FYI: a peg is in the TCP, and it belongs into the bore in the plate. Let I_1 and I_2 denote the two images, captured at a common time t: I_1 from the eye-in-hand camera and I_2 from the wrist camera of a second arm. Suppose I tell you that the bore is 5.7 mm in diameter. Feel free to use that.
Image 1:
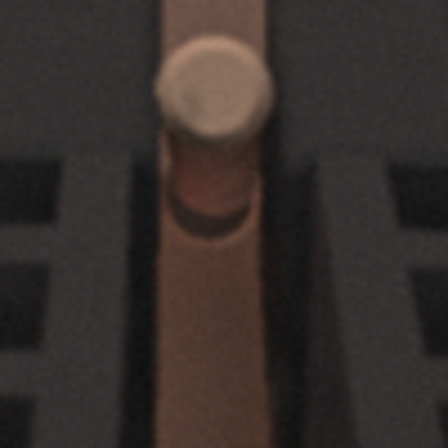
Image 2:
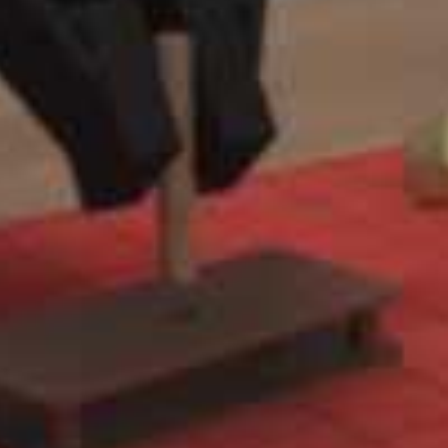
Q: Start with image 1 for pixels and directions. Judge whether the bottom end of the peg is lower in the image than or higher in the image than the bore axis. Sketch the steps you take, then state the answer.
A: Tip at [215, 172], bore at [210, 196]
Gap along the axis ≈ 5.1 mm
Pushed straight in, it lands at [211, 185]
Its miss has a component of 10.8 px toward the top of the picture
Scale that way ≈ 15.14 px/mm
Offset = 10.8 / 15.14 = 0.7 mm
Answer: Higher

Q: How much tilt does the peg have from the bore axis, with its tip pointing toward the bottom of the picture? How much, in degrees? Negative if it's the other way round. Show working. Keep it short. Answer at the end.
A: Tip at [215, 172]
30 mm back along its center line: [214, 109]
If it were straight, that would be at [253, 74]
The difference has a component of 34.6 px toward the bottom of the picture
At about 19.59 px/mm, that's 34.6 / 19.59 = 1.8 mm
Its upper end leans asin(1.8 / 30) = 3° that way, so its tip points toward the top of the picture
Answer: -3

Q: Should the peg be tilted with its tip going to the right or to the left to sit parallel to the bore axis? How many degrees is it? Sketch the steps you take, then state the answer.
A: Tip at [215, 172]
30 mm back along its center line: [214, 109]
If it were straight, that would be at [253, 74]
The difference has a component of 38.8 px to the left
At about 19.95 px/mm, that's 38.8 / 19.95 = 1.9 mm
Its upper end leans asin(1.9 / 30) = 4° that way, so its tip points to the right
Answer: Left, 4 degrees

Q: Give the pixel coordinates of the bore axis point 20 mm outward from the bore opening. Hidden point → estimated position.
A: [230, 141]

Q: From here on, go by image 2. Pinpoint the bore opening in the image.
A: [178, 313]

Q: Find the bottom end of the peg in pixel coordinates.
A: [178, 281]

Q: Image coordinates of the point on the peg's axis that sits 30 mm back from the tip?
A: [172, 78]

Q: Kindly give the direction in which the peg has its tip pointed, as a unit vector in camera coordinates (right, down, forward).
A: [0.02, 0.99, 0.12]

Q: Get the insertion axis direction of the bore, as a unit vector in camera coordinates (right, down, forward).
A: [0.04, 0.98, 0.20]

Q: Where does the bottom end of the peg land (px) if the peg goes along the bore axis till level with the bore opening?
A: [180, 314]

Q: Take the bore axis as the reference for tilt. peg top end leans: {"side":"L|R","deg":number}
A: {"side":"R","deg":2}

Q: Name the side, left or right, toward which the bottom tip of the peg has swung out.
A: left
